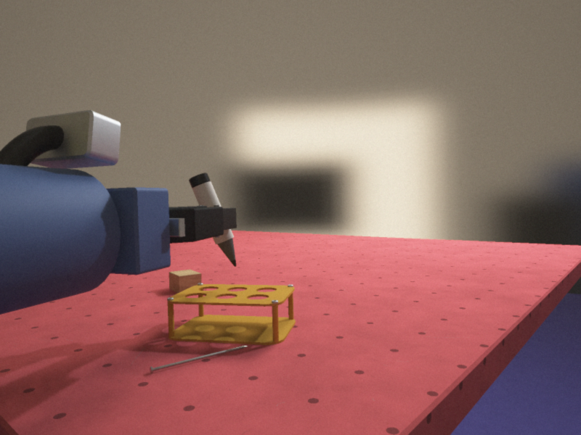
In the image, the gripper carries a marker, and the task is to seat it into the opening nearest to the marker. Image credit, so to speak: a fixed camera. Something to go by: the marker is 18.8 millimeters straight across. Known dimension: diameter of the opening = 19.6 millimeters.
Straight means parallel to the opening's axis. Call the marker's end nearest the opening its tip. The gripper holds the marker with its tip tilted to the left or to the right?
The tip is tilted to the right.
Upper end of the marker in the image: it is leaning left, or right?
left
